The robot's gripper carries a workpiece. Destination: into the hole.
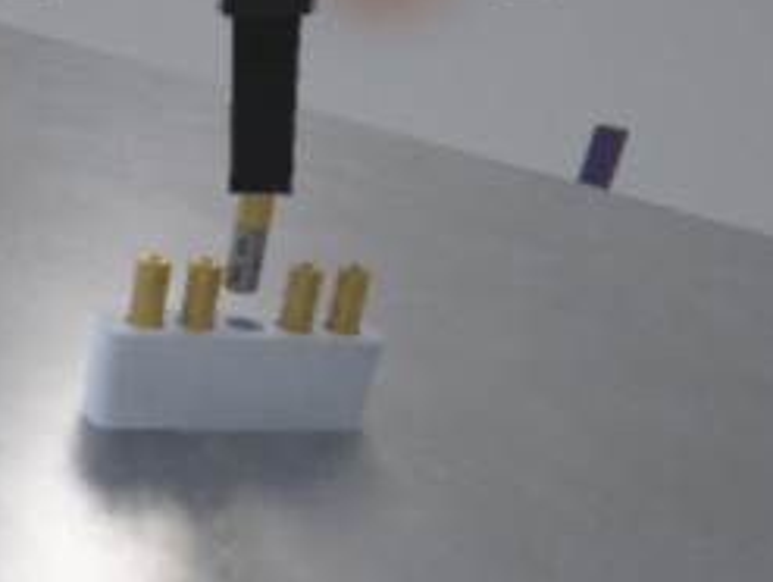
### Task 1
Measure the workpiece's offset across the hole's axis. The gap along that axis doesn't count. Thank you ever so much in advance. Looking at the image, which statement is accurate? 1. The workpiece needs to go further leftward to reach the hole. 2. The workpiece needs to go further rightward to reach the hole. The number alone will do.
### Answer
2
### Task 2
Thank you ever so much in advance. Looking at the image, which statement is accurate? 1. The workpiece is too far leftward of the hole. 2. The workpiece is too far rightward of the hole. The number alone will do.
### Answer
1
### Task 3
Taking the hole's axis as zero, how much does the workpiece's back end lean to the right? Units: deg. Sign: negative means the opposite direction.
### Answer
-0.3
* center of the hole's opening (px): [245, 324]
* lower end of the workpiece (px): [240, 287]
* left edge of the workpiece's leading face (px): [224, 284]
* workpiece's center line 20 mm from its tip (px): [251, 227]
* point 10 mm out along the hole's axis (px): [251, 294]
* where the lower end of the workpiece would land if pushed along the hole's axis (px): [233, 322]
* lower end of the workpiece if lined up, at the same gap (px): [252, 289]
